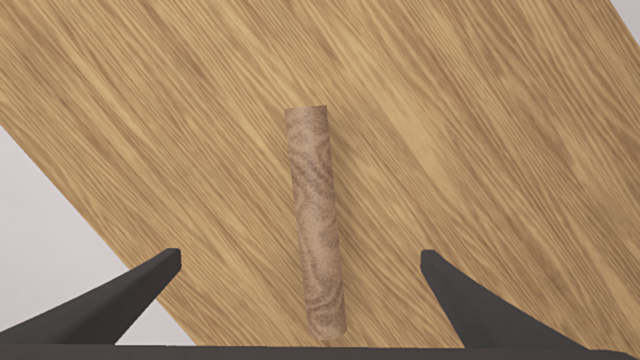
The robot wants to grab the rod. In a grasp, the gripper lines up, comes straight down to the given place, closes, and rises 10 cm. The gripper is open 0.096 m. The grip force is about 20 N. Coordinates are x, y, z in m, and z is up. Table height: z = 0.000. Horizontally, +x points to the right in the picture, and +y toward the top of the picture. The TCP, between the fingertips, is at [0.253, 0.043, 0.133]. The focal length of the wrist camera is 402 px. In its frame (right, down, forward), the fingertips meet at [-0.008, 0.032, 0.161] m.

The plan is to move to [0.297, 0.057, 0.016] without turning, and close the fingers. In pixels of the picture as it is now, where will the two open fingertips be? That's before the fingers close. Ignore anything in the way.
[304, 178] and [446, 179]

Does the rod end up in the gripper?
No
